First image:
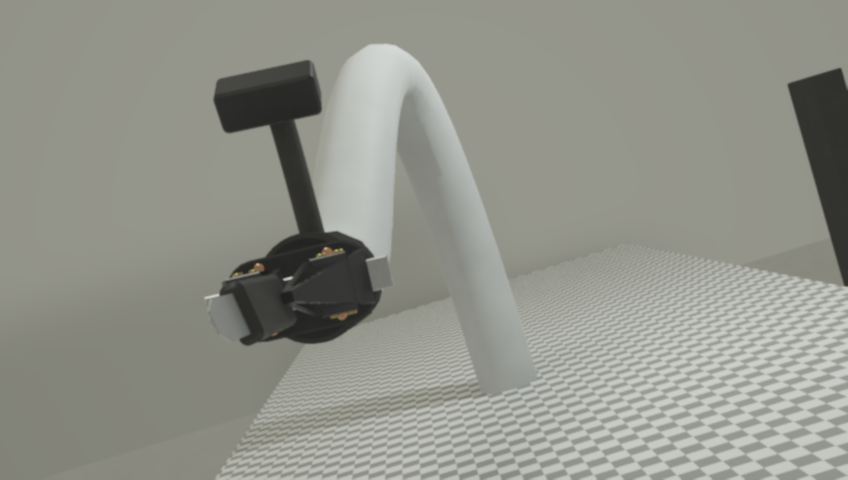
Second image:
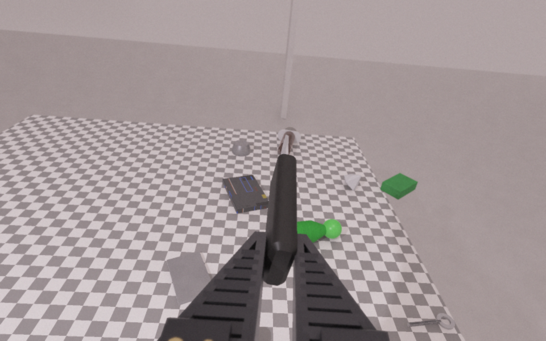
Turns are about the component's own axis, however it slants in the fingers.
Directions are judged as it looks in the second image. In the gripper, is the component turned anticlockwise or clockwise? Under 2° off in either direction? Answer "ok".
clockwise
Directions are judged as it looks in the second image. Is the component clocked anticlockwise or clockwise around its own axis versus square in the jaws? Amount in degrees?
clockwise, 12°
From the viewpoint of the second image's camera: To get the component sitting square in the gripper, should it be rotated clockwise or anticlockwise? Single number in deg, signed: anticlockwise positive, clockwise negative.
12
